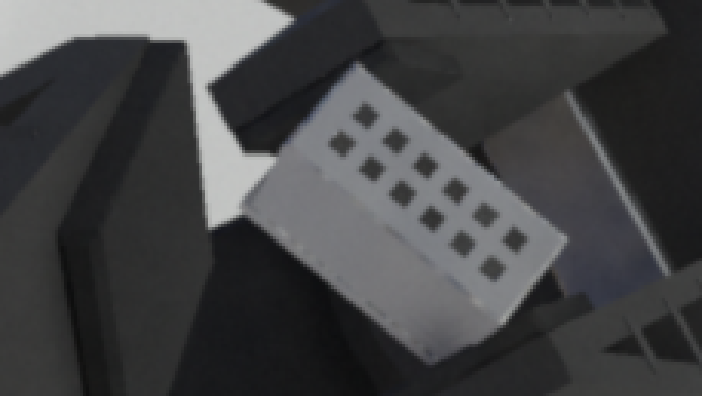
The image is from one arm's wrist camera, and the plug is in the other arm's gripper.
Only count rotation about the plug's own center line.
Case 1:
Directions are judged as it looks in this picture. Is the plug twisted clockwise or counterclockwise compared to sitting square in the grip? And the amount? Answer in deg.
counterclockwise, 22.9°
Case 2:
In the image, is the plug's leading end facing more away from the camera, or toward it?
toward
